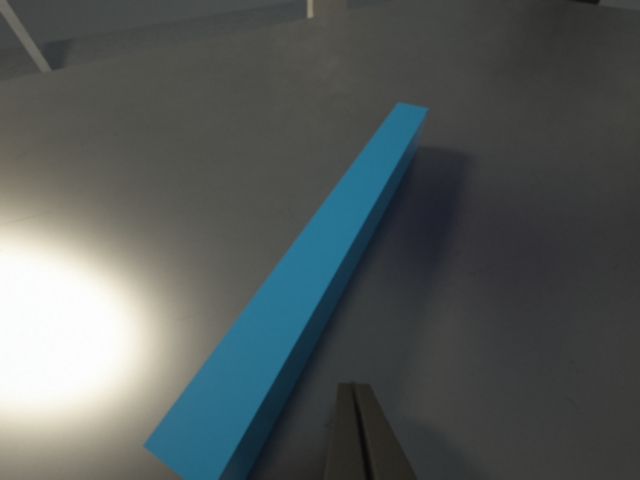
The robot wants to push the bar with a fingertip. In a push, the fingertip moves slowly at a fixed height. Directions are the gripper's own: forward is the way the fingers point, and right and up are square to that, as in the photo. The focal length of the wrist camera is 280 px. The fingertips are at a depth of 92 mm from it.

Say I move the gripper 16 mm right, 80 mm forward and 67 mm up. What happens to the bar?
It slides along with almost no turn.

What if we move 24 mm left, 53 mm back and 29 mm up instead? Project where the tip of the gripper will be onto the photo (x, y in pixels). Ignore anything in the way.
[206, 477]

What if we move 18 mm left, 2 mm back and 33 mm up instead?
[298, 298]

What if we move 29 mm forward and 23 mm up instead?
[347, 294]

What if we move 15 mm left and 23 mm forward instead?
[310, 353]
